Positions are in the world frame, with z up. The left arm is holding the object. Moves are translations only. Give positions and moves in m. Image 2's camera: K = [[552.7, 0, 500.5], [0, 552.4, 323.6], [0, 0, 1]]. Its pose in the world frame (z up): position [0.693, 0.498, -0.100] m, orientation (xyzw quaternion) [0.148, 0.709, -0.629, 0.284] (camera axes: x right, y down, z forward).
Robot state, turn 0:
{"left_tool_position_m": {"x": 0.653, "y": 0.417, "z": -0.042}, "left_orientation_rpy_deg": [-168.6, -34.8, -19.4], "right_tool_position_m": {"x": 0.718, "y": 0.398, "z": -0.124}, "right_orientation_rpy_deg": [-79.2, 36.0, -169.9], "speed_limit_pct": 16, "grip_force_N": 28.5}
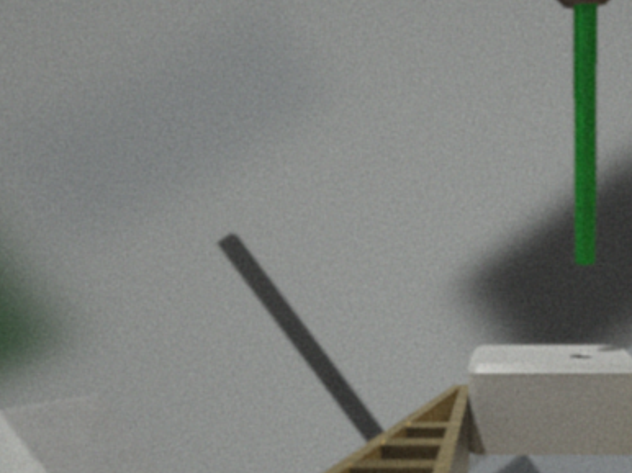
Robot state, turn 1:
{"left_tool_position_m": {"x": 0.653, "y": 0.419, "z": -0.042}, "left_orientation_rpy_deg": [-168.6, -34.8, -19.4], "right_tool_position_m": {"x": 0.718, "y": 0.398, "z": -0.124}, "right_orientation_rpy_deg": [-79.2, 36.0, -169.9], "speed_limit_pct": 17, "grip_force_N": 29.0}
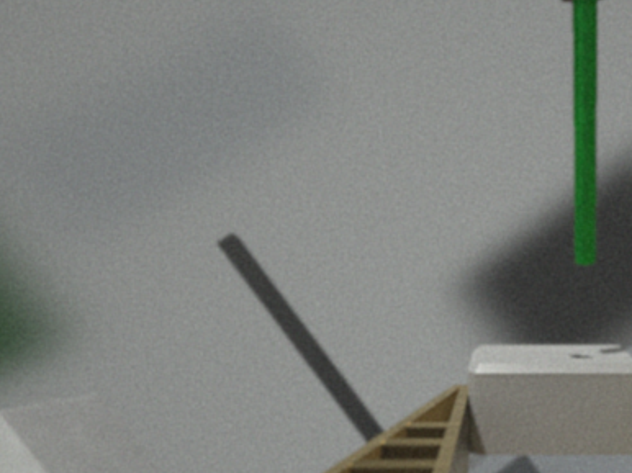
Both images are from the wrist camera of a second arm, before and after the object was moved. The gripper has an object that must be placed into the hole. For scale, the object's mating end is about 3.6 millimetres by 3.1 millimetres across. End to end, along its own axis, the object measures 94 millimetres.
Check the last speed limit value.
17%
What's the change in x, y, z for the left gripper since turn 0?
{"x": 0.000, "y": 0.002, "z": 0.000}
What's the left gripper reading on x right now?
0.653 m
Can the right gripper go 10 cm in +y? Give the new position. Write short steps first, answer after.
Now at {"x": 0.718, "y": 0.398, "z": -0.124}
Move by {"x": 0.000, "y": 0.100, "z": 0.000}
x: 0.718 + 0.000 = 0.718
y: 0.398 + 0.100 = 0.498
z: -0.124 + 0.000 = -0.124
Final answer: {"x": 0.718, "y": 0.498, "z": -0.124}
